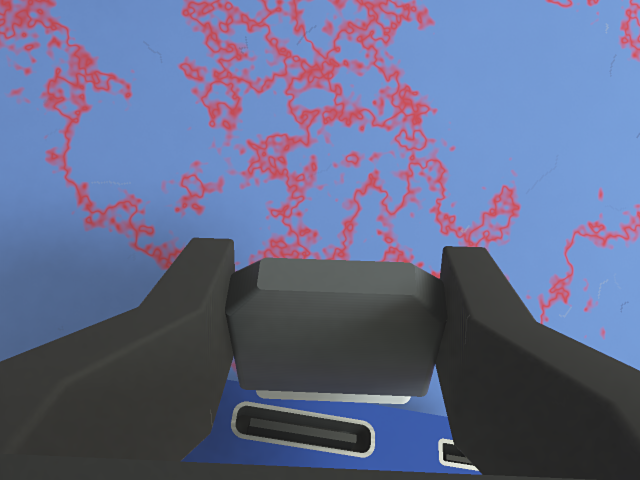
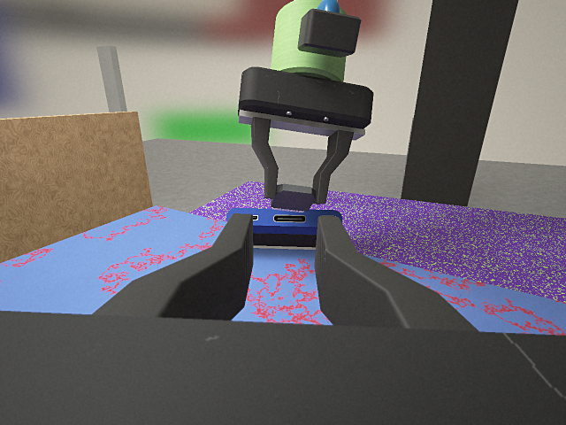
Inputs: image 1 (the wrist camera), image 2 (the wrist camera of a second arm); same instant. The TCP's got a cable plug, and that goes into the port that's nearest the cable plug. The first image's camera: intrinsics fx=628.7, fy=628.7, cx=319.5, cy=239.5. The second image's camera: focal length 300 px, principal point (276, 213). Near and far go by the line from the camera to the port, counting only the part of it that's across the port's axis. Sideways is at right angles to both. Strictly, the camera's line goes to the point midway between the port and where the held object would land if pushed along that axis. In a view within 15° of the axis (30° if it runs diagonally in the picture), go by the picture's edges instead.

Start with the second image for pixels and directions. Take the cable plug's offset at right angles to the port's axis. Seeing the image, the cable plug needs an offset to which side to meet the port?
The right

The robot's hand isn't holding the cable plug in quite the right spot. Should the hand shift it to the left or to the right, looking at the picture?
It should shift it to the right.

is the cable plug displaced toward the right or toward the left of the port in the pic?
toward the left

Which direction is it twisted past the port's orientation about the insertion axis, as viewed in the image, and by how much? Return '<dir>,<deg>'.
counterclockwise,2

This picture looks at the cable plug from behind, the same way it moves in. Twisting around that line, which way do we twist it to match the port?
Clockwise.

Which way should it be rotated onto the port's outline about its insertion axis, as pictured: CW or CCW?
CW

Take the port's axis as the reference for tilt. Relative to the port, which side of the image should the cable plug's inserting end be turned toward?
Right

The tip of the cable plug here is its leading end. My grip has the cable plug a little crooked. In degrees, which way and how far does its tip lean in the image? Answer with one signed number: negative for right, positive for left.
13°

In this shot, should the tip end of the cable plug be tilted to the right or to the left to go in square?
It should be tilted to the right.

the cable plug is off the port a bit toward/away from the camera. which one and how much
toward, 1.3 mm

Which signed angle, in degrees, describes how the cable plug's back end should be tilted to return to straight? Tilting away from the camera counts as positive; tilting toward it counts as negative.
+4°

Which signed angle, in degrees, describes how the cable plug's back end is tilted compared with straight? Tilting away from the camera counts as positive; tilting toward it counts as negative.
-4°
